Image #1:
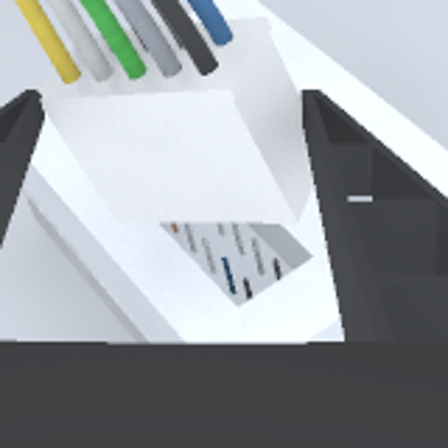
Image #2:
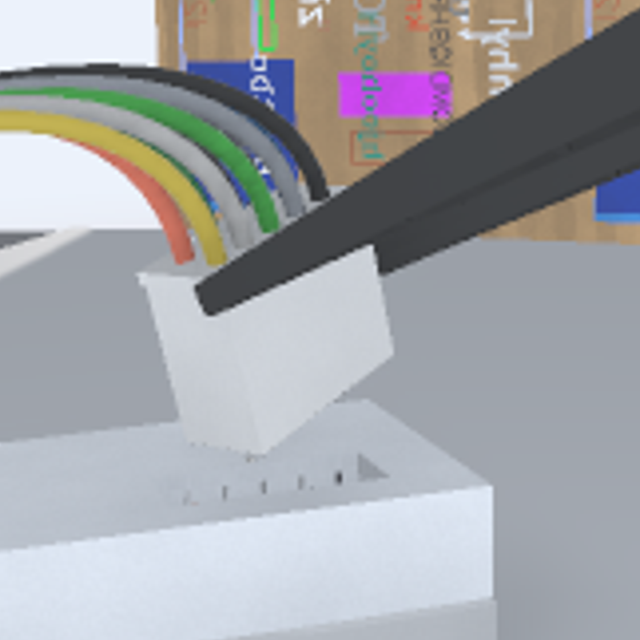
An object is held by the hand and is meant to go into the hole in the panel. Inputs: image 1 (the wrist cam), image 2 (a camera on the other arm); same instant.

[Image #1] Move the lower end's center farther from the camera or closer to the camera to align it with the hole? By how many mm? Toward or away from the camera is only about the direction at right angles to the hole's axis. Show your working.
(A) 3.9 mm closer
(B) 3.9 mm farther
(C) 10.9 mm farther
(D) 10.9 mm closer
Image #1: lower end at (220, 189), hole at (217, 222)
Image #2: lower end at (293, 398), hole at (268, 477)
Let g be the gap along the axis, d the offset away from image #1's camera, and s the offset to the right in image #1
s ≈ 1.9 mm
In image #1 it looks 4.8 mm out along the axis: 0.66 g + 0.75 d - 0.01 s = 4.8
In image #2 it looks 11.7 mm out along the axis: 0.96 g + 0.04 d + 0.29 s = 11.7
Solving: g = 11.8 mm, d = -3.9 mm
Final answer: B
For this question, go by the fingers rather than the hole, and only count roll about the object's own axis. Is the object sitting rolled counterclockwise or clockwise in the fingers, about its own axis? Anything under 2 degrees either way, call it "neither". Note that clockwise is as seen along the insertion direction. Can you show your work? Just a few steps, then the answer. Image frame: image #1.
Across its lower end, its midline runs from (135, 190) to (313, 188)
Square in the fingers, that would run from (126, 219) to (319, 158)
So it's rolled about 23° clockwise
Final answer: Clockwise
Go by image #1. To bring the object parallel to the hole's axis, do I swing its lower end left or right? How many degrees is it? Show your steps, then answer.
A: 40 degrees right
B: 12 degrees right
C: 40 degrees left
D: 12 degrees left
Lower end at (220, 189)
20 mm back along its center line: (168, 97)
If it were straight, that would be at (197, 99)
The difference has a component of 28.3 px left
At about 6.8 px/mm, that's 28.3 / 6.8 = 4.2 mm
Its top leans asin(4.2 / 20) = 12° that way, so its lower end points right
Final answer: D
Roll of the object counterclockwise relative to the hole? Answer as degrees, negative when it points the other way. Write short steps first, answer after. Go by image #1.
Across its lower end, its midline runs from (135, 190) to (313, 188)
Matched to the hole, that would run from (171, 149) to (276, 235)
So it's rolled about 34° counterclockwise
Final answer: 34
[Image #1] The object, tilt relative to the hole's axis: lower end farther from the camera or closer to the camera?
Closer
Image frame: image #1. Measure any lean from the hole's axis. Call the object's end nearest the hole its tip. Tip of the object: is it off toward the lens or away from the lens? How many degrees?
Toward the lens, 8°
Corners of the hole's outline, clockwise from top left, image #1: (127, 189), (198, 145), (314, 256), (237, 307)
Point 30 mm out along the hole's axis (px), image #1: (183, 93)
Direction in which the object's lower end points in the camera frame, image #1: [0.40, 0.73, 0.56]
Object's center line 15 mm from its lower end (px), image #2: (272, 307)
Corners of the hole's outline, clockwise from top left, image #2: (149, 477), (358, 451), (390, 477), (170, 506)
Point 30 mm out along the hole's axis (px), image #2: (259, 282)
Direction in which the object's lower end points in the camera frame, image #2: [0.18, 0.85, 0.49]
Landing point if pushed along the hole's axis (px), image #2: (296, 473)
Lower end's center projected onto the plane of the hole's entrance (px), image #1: (232, 237)
